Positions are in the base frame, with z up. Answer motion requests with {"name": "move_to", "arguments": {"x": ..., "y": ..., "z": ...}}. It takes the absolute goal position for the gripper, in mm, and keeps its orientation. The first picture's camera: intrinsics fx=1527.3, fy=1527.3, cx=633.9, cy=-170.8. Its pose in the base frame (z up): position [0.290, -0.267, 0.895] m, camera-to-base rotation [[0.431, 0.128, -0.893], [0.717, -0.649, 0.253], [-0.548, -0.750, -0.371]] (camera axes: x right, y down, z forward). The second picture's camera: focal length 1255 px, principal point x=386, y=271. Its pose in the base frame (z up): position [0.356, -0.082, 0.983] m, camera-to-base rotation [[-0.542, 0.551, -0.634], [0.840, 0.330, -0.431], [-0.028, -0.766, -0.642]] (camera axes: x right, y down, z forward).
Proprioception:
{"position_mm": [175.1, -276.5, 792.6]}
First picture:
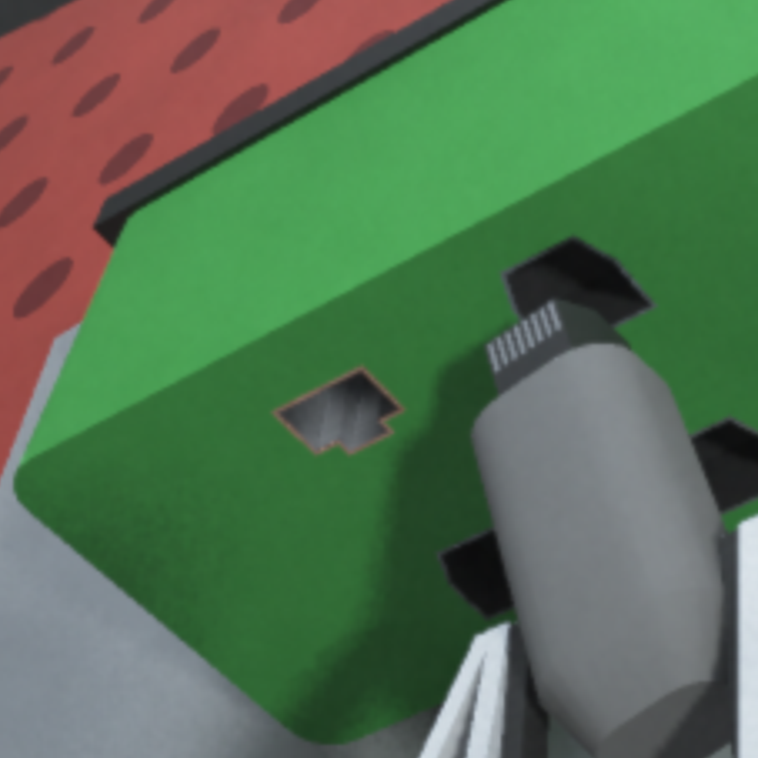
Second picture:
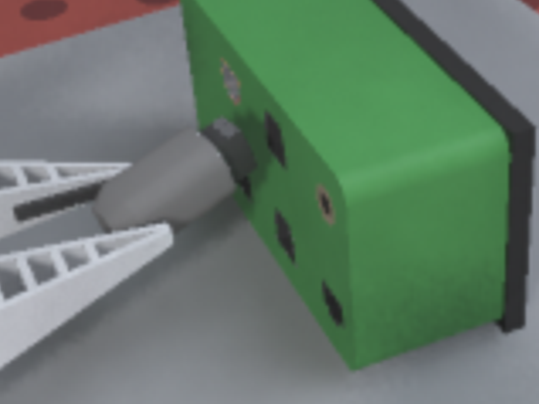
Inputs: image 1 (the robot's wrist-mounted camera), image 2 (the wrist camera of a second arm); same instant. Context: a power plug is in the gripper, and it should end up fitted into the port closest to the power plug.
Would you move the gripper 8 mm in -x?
{"name": "move_to", "arguments": {"x": 167.1, "y": -276.5, "z": 792.6}}
